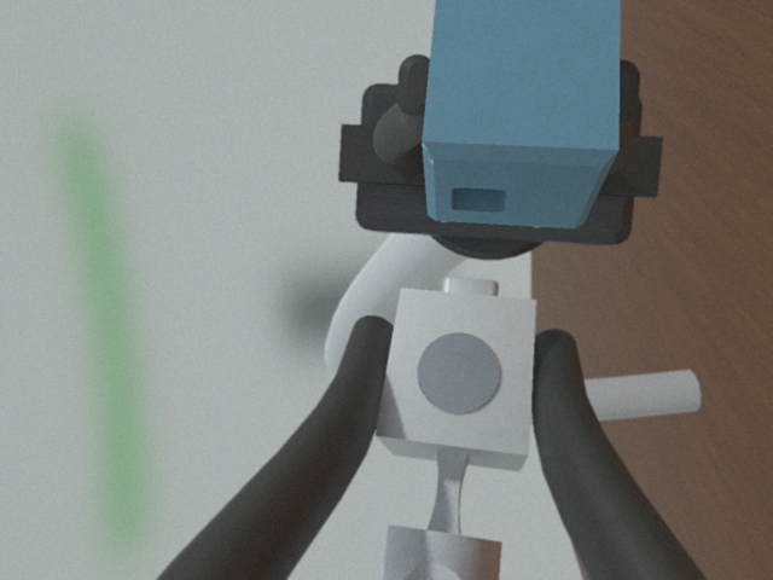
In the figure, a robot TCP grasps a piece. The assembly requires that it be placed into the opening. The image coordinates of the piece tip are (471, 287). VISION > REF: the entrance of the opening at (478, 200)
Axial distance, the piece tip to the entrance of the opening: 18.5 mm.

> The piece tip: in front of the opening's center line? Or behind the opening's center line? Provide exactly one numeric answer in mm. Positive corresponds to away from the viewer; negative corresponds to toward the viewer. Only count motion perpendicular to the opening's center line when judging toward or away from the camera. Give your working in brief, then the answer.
Leading end at (471, 287), opening at (478, 200)
Gap along the axis ≈ 18.5 mm
Pushed straight in, it lands at (477, 196)
Its miss has a component of 4.2 px toward the viewer
Scale that way ≈ 2.19 px/mm
Offset = 4.2 / 2.19 = 1.9 mm
So: -1.9
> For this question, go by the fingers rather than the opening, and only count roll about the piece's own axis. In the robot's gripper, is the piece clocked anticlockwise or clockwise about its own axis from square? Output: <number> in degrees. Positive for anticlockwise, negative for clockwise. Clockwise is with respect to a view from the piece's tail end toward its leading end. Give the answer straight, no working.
3
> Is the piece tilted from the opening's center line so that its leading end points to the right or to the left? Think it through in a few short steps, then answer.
Leading end at (471, 287)
30 mm back along its center line: (453, 449)
If it were straight, that would be at (460, 451)
The difference has a component of 6.2 px to the left
At about 5.8 px/mm, that's 6.2 / 5.8 = 1.1 mm
Its tail end leans asin(1.1 / 30) = 2° that way, so its leading end points to the right
So: Right
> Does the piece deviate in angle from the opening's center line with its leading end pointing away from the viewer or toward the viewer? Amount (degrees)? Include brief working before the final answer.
If it were straight, the piece would be seen about 72° from end-on
It's seen about 69° from end-on
Its tail end leans 72 - 69 = 3° toward the viewer, so its leading end points away from the viewer
So: 3° away
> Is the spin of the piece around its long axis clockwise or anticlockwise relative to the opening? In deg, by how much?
3° anticlockwise
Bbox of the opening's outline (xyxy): [451, 187, 508, 213]
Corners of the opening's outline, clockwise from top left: (451, 187), (508, 190), (504, 213), (451, 210)
